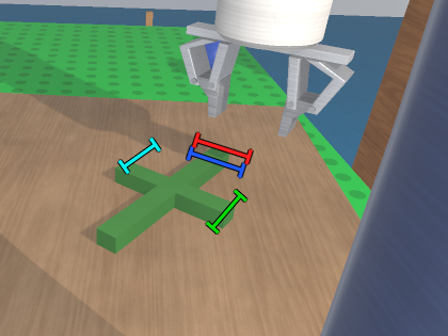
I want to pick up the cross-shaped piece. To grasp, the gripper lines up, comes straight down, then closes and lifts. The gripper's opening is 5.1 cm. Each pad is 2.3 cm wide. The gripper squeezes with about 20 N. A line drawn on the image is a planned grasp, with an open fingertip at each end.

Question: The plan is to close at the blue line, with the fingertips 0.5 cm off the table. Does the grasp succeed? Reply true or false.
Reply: true
